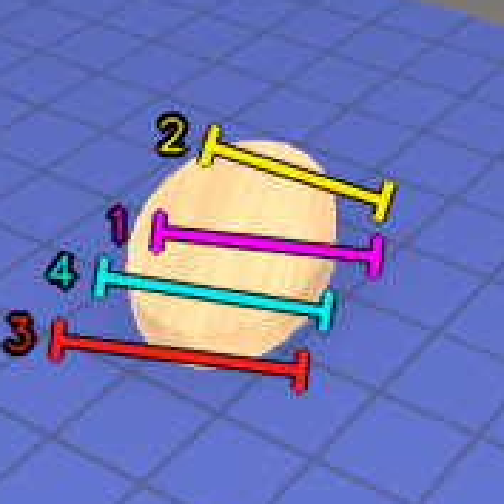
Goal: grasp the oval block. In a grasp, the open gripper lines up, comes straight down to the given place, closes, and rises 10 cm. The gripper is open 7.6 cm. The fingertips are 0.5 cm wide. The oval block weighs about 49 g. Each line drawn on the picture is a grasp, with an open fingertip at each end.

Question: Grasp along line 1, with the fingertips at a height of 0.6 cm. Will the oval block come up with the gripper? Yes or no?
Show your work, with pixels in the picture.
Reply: Open fingertips: (158, 231) and (376, 256)
Way in: a finger hits the oval block at (157, 207).
Answer: No
